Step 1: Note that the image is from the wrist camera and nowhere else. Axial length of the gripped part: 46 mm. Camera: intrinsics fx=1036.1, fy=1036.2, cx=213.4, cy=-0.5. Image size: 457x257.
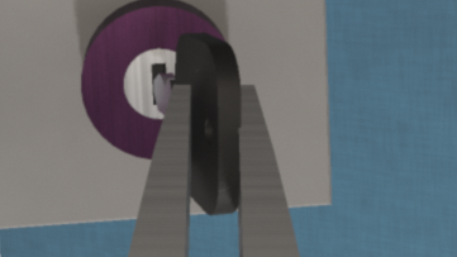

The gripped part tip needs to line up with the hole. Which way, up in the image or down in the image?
down

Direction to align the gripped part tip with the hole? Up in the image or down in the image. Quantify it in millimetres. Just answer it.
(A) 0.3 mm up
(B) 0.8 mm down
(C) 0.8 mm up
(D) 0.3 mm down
B

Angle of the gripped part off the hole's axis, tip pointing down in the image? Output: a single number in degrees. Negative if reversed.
3

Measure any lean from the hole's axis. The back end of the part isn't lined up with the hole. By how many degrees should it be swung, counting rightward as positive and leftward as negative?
-11°

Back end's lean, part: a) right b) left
a

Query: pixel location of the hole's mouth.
(159, 83)

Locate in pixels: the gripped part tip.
(160, 86)

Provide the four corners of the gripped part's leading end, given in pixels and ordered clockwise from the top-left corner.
(153, 80), (167, 79), (167, 91), (153, 92)

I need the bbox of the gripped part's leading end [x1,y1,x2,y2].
[153, 79, 167, 92]

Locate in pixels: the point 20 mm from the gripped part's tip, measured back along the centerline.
(186, 105)

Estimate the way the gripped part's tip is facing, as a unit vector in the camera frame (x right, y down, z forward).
[-0.27, -0.09, 0.96]

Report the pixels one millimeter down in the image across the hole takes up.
5.0

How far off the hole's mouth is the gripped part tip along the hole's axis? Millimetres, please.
Can't tell exactly from nearly end-on: probably 0 to 17 mm. A side view would help.

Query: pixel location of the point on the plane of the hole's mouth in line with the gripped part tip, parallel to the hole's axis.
(159, 80)

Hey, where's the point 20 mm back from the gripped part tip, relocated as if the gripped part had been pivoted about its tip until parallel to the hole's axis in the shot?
(164, 111)
